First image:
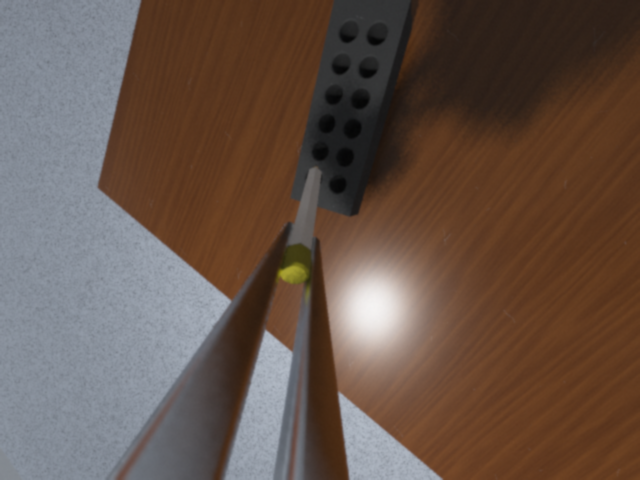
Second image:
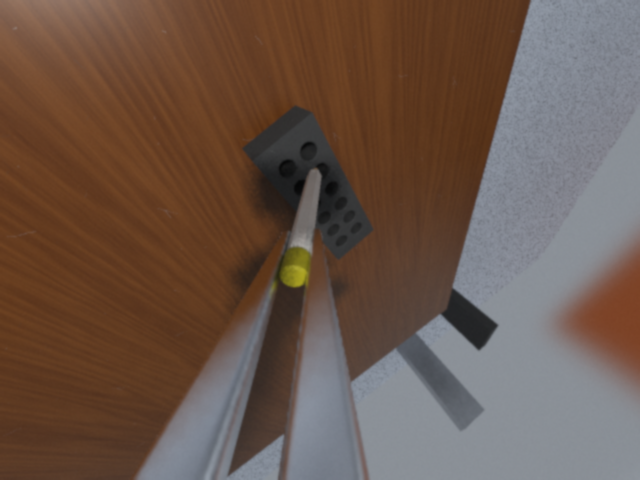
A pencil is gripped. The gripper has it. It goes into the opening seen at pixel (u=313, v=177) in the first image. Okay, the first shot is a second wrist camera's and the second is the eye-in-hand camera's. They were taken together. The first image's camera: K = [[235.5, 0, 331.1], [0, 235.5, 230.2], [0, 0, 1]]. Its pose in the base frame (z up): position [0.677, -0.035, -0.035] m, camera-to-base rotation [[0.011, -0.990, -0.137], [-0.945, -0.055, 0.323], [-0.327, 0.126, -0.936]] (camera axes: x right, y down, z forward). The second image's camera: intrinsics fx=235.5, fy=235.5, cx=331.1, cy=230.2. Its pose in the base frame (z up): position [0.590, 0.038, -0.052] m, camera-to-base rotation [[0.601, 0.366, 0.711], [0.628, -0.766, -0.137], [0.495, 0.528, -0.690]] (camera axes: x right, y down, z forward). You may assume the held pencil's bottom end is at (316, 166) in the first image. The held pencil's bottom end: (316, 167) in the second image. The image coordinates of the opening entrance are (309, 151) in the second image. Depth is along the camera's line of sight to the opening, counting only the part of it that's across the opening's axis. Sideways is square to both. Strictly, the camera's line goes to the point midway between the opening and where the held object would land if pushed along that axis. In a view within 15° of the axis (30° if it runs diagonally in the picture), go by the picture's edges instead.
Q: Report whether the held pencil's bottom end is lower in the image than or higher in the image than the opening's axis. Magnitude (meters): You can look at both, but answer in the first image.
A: 0.0098 m higher
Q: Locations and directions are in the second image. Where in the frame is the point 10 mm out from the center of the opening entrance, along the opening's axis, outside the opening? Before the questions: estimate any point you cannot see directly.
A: (314, 155)
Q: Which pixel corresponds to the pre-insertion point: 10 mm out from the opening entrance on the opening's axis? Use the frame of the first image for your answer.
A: (308, 176)
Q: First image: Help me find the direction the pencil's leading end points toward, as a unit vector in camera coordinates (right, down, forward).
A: [0.01, -0.53, 0.85]
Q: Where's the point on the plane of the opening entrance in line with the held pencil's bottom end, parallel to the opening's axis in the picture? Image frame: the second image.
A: (310, 164)
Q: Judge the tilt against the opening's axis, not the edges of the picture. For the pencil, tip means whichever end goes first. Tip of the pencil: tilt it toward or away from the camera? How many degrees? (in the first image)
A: Toward, 24.5°
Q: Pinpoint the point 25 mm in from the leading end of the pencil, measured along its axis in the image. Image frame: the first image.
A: (314, 176)
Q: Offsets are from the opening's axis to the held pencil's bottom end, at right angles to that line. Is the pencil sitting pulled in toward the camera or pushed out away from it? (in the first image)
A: Pulled in toward the camera, 4.4 mm.
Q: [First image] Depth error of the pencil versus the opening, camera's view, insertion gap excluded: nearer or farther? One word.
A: nearer
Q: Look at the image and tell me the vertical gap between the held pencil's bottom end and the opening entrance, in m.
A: 0.0099
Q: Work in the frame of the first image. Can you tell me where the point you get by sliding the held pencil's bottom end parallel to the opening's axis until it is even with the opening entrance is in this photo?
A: (320, 167)
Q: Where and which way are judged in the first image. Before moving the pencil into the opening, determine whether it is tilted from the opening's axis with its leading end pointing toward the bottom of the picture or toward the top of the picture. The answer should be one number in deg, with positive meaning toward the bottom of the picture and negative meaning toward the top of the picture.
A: -18.7
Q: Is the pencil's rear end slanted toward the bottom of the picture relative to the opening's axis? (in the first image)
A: Yes
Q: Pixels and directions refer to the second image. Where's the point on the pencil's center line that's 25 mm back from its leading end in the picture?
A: (313, 178)
